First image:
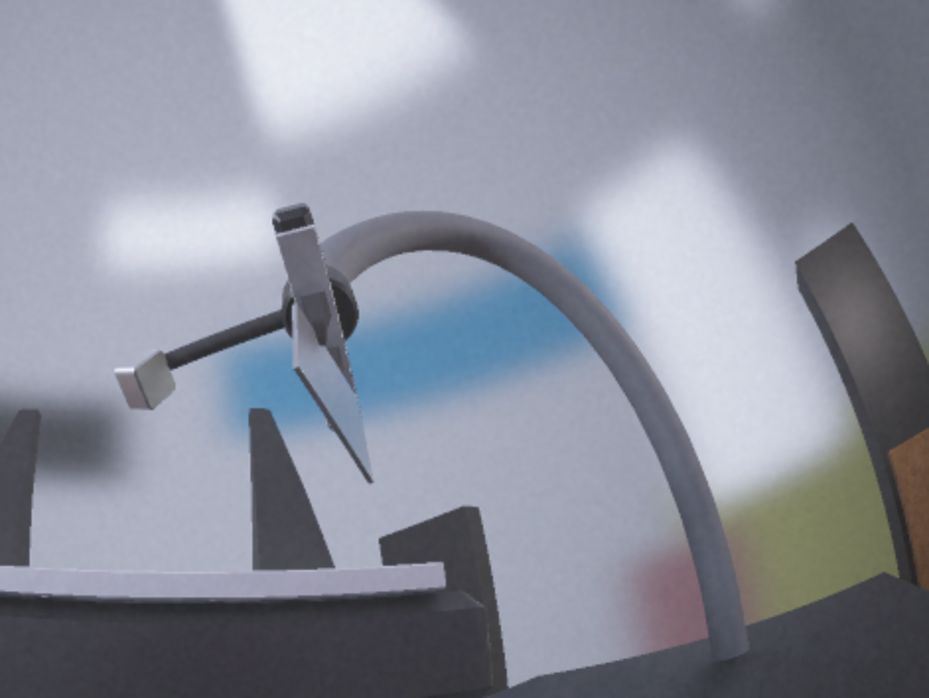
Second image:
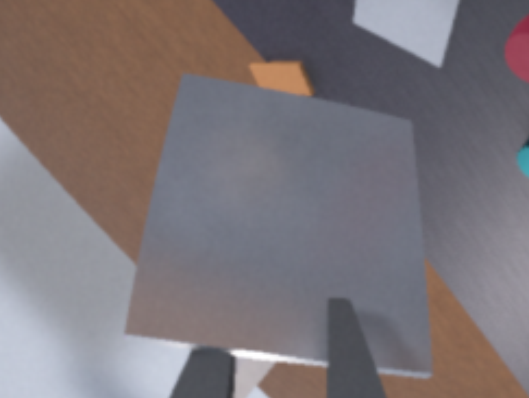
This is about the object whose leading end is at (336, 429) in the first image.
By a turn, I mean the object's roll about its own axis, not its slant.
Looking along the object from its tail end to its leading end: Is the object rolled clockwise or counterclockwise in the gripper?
Clockwise
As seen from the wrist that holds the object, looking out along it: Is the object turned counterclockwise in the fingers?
No
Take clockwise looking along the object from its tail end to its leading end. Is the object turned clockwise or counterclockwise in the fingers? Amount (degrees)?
Clockwise, 17°
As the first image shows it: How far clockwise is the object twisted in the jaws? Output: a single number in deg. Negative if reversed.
-17
